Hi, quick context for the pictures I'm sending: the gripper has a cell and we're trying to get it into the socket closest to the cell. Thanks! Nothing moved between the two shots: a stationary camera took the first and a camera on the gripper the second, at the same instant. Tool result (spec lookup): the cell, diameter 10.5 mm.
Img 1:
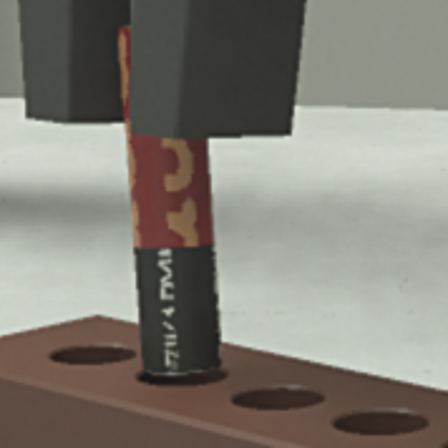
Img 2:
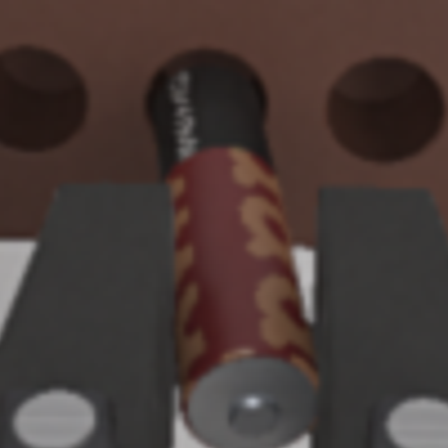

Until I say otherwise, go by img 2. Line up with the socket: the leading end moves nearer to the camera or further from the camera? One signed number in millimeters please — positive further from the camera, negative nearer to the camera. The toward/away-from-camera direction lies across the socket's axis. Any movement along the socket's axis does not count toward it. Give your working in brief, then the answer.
Img 2: leading end at (206, 109), socket at (206, 105)
Img 1: leading end at (183, 369), socket at (182, 374)
Let g be the gap along the axis, d the offset away from img 2's camera, and s the offset to the right in img 2
s ≈ 0.0 mm
In img 2 it looks 0.5 mm out along the axis: 0.42 g + 0.91 d = 0.5
In img 1 it looks 0.8 mm out along the axis: 0.97 g + 0.16 d + 0.19 s = 0.8
Solving: g = 0.8 mm, d = 0.2 mm
Answer: -0.2
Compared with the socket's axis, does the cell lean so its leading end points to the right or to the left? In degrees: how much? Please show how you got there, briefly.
Leading end at (206, 109)
30 mm back along its center line: (235, 291)
If it were straight, that would be at (195, 269)
The difference has a component of 41.6 px to the right
At about 12.59 px/mm, that's 41.6 / 12.59 = 3.3 mm
Its back end leans asin(3.3 / 30) = 6° that way, so its leading end points to the left
Answer: left, 6°
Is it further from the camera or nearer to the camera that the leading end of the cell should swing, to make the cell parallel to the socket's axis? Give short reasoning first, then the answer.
If it were straight, the cell would be seen about 25° from end-on
It's seen about 29° from end-on
Its back end leans 29 - 25 = 4° further from the camera, so its leading end points nearer to the camera
Answer: further
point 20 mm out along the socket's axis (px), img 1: (174, 223)
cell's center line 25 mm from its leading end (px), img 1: (169, 176)
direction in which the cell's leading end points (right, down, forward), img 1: [0.03, 0.98, 0.20]
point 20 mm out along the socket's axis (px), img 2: (199, 201)
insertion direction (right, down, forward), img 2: [0.05, -0.67, 0.74]
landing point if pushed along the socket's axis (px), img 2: (206, 106)
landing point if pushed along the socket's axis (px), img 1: (183, 374)
